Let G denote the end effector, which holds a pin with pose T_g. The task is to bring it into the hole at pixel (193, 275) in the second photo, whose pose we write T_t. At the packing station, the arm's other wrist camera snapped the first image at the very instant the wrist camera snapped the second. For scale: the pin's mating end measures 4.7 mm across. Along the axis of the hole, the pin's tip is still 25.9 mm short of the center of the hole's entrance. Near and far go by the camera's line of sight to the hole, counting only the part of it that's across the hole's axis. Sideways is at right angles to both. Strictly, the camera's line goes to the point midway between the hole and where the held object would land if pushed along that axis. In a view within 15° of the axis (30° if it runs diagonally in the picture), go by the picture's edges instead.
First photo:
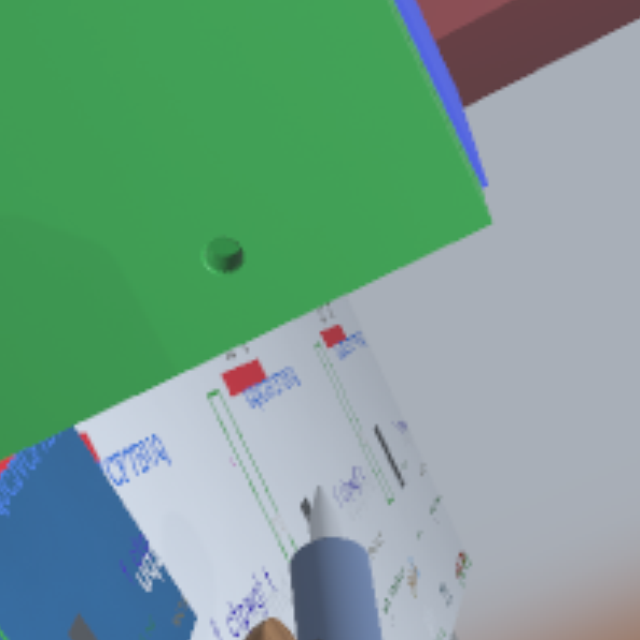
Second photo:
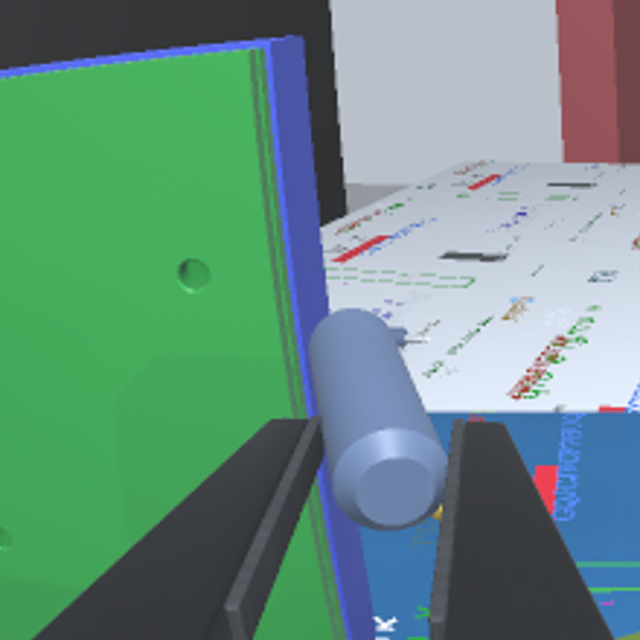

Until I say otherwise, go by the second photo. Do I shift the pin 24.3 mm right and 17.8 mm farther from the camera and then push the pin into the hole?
No. That move goes the wrong way. Tilt the pin's back end 9 degrees left and 5 degrees farther from the camera, pivoting on its leading end. Move the pin 24.3 mm left and 17.8 mm farther from the camera. Then guide it straight in.
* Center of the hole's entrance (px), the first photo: (222, 256)
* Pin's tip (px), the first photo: (319, 486)
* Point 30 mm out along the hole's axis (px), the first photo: (213, 350)
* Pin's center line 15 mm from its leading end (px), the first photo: (328, 558)
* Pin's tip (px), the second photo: (340, 310)
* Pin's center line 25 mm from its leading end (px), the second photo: (359, 375)
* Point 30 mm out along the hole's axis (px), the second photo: (145, 334)
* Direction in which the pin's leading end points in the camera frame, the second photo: [-0.26, -0.21, 0.94]
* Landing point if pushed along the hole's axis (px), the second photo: (352, 261)
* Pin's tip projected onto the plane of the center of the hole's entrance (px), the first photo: (316, 398)

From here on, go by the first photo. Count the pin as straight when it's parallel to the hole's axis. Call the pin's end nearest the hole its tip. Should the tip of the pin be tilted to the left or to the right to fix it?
The tip should be tilted to the right.

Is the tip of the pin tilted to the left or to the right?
The tip is tilted to the left.
